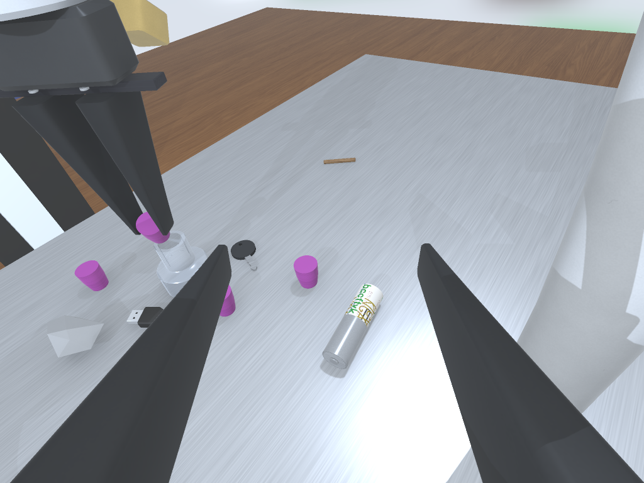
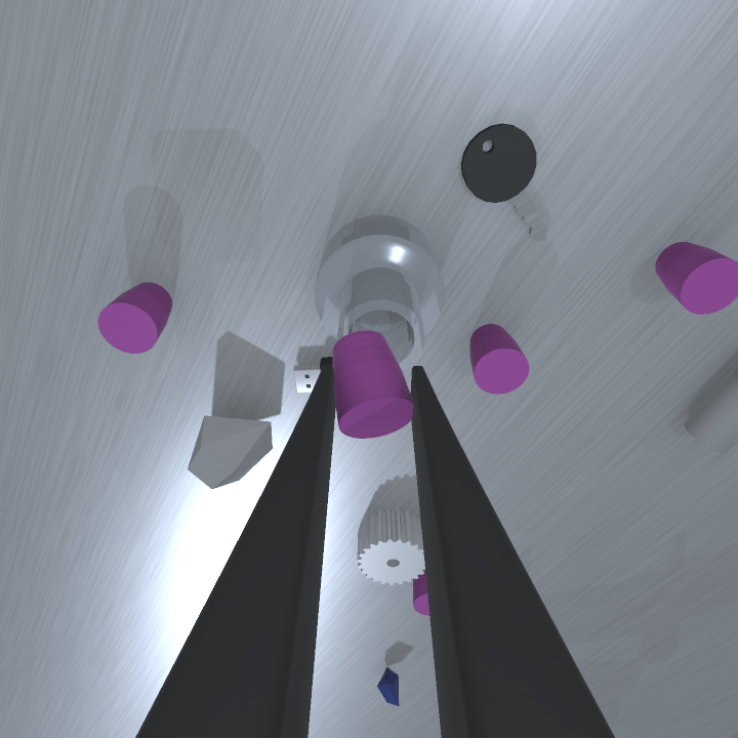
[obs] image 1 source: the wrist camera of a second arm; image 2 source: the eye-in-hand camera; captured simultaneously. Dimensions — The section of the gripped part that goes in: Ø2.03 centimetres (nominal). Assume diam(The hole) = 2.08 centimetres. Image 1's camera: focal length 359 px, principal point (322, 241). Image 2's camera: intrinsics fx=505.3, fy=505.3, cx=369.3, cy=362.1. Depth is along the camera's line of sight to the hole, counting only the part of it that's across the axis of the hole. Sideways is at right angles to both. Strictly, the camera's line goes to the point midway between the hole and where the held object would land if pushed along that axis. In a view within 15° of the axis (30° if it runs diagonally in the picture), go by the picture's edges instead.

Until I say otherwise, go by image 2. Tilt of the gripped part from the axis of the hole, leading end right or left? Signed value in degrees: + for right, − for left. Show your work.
Leading end at (359, 348)
20 mm back along its center line: (373, 404)
If it were straight, that would be at (358, 386)
The difference has a component of 15.7 px right
At about 3.69 px/mm, that's 15.7 / 3.69 = 4.3 mm
Its tail end leans asin(4.3 / 20) = 12° that way, so its leading end points left
Answer: -12
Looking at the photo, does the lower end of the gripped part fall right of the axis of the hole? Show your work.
Leading end at (359, 348), hole at (381, 339)
Gap along the axis ≈ 6.5 mm
Pushed straight in, it lands at (360, 337)
Its miss has a component of 21.0 px left
Scale that way ≈ 3.23 px/mm
Offset = 21.0 / 3.23 = 6.5 mm
Answer: no
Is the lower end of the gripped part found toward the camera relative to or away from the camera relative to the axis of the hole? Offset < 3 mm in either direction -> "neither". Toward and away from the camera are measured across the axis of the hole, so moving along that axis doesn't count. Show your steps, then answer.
Image 2: leading end at (359, 348), hole at (381, 339)
Image 1: leading end at (160, 234), hole at (169, 241)
Let g be the gap along the axis, d the offset away from image 2's camera, and s the offset to the right in image 2
s ≈ -6.5 mm
In image 2 it looks 2.2 mm out along the axis: 0.5 g + 0.87 d + 0.04 s = 2.2
In image 1 it looks 8.2 mm out along the axis: 0.8 g - 0.44 d - 0.41 s = 8.2
Solving: g = 6.4 mm, d = -0.9 mm
Answer: neither
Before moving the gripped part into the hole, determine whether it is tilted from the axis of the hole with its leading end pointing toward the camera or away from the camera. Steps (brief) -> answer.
If it were straight, the gripped part would be seen about 31° from end-on
It's seen about 54° from end-on
Its tail end leans 54 - 31 = 23° away from the camera, so its leading end points toward the camera
Answer: toward
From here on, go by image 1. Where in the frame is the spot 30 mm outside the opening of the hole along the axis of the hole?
(155, 214)
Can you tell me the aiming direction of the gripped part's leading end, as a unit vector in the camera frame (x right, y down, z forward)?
[-0.07, 0.37, 0.92]
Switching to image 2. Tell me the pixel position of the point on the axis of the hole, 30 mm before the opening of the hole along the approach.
(382, 397)
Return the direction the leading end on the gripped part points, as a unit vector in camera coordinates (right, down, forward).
[-0.21, -0.80, 0.56]
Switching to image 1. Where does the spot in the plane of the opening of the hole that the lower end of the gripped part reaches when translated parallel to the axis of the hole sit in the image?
(163, 240)
